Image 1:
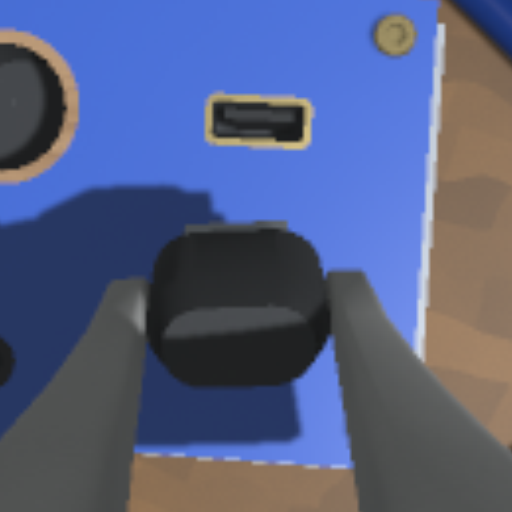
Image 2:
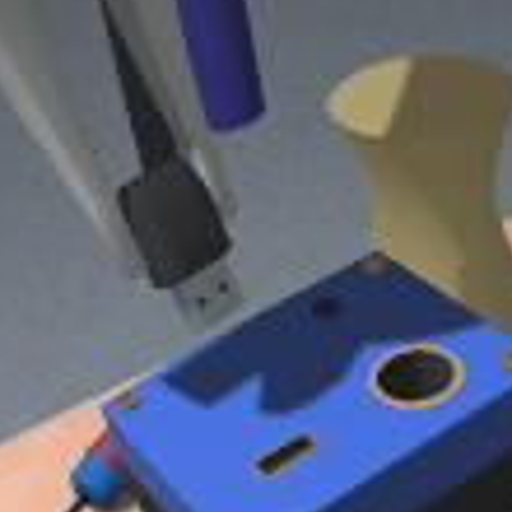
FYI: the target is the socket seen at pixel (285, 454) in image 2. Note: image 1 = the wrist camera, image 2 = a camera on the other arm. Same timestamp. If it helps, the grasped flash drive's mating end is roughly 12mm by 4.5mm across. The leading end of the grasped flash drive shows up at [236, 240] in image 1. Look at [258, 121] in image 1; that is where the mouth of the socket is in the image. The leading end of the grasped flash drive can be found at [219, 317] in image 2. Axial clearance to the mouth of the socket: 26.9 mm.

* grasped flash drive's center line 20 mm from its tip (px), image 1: [237, 299]
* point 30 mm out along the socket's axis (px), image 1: [251, 87]
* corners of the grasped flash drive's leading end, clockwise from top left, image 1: [184, 223], [287, 219], [288, 256], [186, 260]
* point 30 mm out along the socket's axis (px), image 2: [257, 344]
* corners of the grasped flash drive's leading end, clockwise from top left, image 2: [191, 332], [236, 301], [247, 302], [201, 334]
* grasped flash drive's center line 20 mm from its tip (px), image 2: [177, 232]
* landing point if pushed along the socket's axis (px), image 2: [245, 412]
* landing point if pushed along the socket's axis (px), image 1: [244, 248]
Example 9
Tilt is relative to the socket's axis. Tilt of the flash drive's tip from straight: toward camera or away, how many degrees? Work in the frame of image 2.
Toward, 17.4°
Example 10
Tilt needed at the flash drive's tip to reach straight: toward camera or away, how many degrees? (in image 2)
Away, 17.4°
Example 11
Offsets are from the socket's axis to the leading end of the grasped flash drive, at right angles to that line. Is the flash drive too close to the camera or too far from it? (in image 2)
Too far
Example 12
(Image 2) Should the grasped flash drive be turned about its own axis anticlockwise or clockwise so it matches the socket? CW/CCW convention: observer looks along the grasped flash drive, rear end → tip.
clockwise
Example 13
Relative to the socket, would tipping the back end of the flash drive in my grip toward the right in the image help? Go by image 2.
Yes
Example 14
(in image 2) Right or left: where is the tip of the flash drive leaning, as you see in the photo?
right
